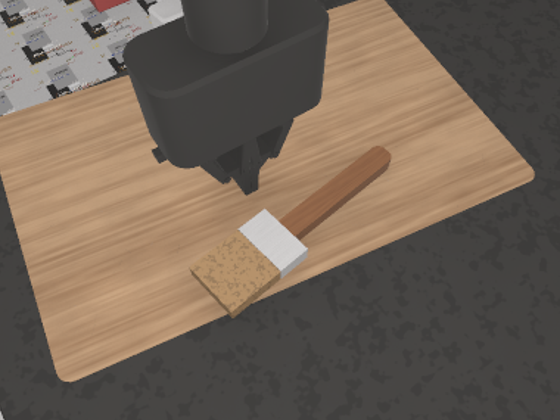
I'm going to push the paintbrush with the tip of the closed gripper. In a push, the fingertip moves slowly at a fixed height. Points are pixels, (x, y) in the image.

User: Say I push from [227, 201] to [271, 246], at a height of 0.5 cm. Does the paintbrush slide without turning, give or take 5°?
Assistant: No
